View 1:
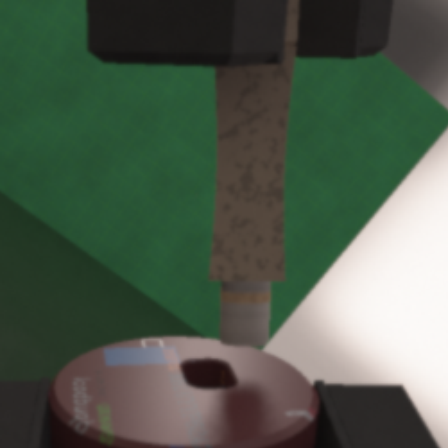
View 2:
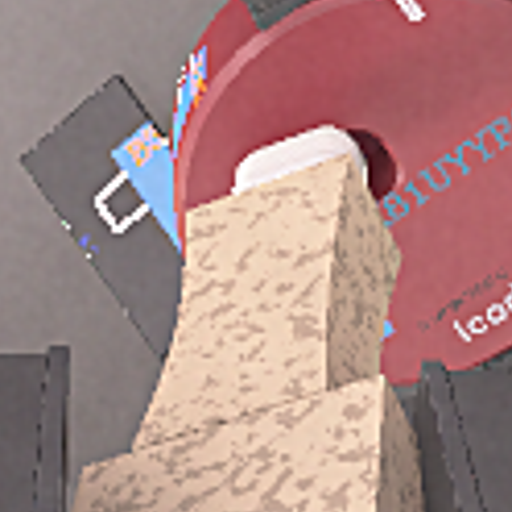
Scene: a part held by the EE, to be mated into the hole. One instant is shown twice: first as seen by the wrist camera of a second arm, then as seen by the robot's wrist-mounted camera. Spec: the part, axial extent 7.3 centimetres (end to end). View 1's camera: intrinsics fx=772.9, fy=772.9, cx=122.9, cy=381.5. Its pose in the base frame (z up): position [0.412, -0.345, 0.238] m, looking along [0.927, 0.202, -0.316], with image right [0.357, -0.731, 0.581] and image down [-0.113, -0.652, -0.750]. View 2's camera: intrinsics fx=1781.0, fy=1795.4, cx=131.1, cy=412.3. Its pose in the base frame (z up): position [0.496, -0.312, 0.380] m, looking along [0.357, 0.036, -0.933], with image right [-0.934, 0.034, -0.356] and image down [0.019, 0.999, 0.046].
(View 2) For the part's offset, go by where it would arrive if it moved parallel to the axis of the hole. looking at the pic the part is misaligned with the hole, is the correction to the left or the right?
to the right

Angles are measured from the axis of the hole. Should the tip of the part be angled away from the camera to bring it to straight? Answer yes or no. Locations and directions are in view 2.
yes

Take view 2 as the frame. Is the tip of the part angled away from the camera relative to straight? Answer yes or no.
no

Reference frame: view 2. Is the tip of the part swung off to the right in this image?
Yes.

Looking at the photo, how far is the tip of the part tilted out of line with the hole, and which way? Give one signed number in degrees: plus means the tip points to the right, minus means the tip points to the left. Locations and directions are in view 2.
9°

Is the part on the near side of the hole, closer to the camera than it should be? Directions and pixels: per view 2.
Yes

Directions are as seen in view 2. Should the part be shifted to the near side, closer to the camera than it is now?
No

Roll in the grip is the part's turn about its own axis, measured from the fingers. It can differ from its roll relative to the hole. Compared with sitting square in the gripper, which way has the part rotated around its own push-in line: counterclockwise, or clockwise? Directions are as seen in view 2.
It has rotated counterclockwise, by 30 degrees.

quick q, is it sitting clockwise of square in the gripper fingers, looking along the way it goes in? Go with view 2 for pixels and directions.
no

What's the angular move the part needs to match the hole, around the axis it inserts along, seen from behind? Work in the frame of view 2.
12 degrees counterclockwise

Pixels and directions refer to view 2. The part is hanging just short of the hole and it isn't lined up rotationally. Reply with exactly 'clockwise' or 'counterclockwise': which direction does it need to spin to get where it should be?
counterclockwise
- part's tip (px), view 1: (243, 339)
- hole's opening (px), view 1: (208, 372)
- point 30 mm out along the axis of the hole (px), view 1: (216, 196)
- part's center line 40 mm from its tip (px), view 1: (251, 88)
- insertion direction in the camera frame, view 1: [0.00, 0.91, 0.42]
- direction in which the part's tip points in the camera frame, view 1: [0.01, 0.97, 0.25]
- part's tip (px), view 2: (302, 172)
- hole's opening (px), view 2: (335, 187)
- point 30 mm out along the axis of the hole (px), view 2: (366, 341)
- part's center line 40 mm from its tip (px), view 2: (265, 438)
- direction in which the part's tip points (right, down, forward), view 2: [0.15, -0.62, 0.77]
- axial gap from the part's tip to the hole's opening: 0.6 cm
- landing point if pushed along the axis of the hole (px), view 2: (298, 147)
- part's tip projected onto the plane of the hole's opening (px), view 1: (241, 371)

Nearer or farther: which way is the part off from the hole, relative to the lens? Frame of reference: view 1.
Farther

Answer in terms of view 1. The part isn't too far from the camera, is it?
Yes, it is.
